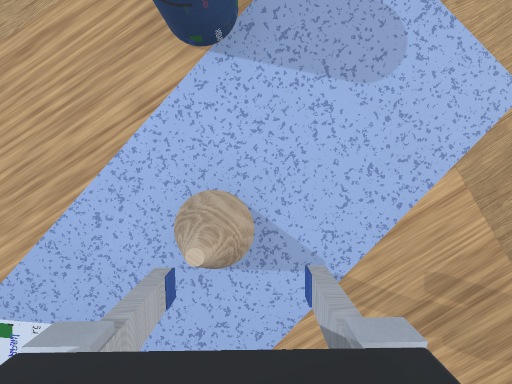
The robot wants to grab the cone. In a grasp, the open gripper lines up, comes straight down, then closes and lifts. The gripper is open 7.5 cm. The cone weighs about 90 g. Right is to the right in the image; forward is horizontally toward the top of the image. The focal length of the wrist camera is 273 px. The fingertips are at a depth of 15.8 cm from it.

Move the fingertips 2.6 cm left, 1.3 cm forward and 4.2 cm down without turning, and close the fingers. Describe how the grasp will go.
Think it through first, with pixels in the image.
Open fingertips: (156, 241) and (259, 239)
Their height above the table: 6.0 cm
Way in: clear.
The fingers overlap it by 2.2 cm from their tips.
Width at the pads: 2.9 cm
Once gripped, the pads press on it about 20° from head-on.
Weight: about 90 g
Center of mass: (209, 235), 0.5 cm horizontally from the middle of where it's gripped
The pads can hold that.
Answer: It's held firmly, and lifts cleanly.

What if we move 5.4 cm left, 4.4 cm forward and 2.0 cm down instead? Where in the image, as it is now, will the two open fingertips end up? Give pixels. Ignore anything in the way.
(99, 203) and (216, 202)

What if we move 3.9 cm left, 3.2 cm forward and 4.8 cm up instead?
(39, 253) and (229, 250)

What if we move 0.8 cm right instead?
(189, 282) and (318, 280)

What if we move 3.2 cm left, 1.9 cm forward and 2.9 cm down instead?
(140, 237) and (250, 236)
